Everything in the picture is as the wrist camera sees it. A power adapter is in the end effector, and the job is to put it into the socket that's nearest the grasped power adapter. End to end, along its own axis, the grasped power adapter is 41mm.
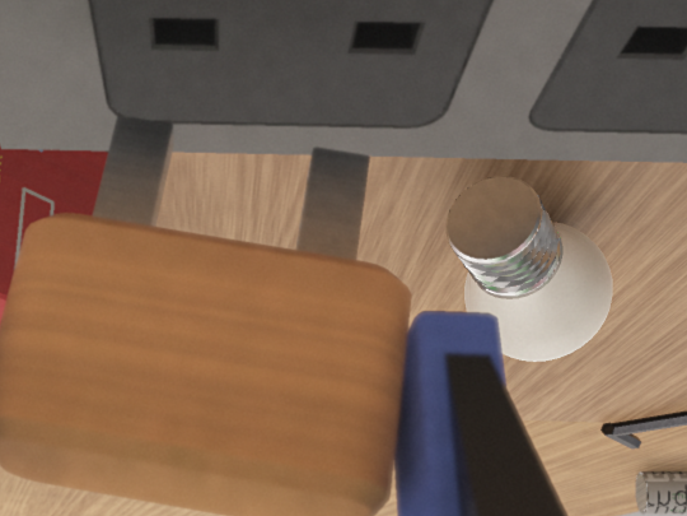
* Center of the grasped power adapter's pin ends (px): (242, 143)
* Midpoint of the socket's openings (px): (284, 36)
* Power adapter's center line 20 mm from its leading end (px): (212, 301)
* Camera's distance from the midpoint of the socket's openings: 10.8 cm
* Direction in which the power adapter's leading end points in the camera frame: [0.17, -0.93, 0.34]
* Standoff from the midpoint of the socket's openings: 9.6 mm
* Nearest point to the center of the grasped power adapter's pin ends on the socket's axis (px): (284, 112)
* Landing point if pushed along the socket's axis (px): (243, 71)

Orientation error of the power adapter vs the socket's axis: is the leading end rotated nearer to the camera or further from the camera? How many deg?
3 deg further

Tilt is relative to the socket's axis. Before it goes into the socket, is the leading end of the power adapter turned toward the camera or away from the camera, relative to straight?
away

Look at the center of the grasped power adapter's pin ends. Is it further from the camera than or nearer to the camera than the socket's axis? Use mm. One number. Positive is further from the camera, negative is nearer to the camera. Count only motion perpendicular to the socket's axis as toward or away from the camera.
5.8

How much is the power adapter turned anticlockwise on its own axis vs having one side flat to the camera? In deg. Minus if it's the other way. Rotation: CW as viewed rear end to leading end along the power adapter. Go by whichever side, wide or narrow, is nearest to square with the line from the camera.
3

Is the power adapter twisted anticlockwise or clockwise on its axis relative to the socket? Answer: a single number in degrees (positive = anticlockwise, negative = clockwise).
-1

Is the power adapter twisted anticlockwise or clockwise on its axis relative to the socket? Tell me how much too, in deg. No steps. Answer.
1 deg clockwise

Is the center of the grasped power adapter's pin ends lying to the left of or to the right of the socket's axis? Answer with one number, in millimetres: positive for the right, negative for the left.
-4.6

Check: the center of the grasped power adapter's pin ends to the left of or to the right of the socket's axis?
Left

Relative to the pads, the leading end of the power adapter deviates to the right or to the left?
Right

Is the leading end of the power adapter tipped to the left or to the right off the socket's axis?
Right
